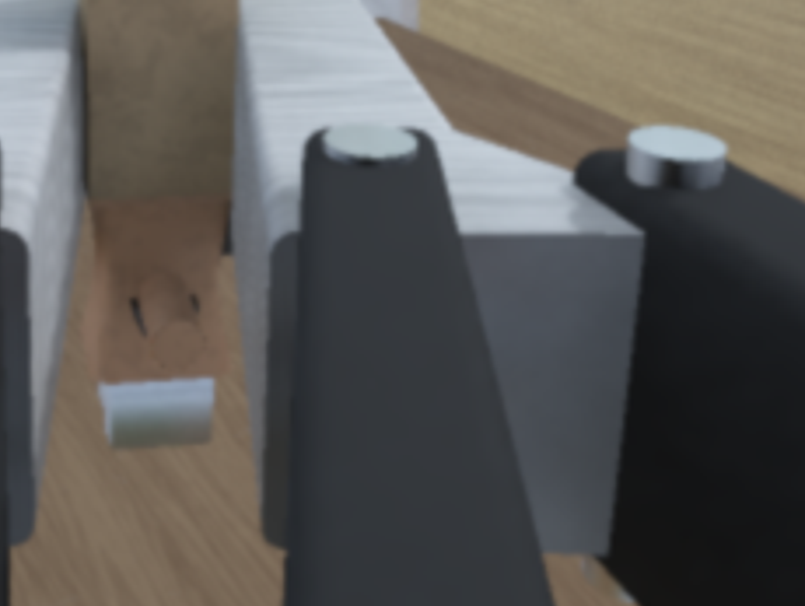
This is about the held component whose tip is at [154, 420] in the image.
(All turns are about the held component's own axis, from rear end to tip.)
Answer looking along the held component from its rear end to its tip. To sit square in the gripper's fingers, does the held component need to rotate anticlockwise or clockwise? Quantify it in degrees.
9° clockwise
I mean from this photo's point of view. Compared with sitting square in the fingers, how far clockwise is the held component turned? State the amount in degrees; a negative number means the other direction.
-9
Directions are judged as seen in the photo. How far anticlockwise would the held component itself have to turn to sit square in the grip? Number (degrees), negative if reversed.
-9
